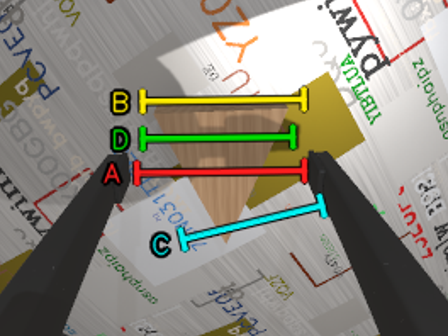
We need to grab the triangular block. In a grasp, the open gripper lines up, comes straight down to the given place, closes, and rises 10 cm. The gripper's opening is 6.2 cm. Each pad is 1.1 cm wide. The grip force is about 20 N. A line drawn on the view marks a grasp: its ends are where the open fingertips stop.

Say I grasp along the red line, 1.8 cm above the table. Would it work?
No
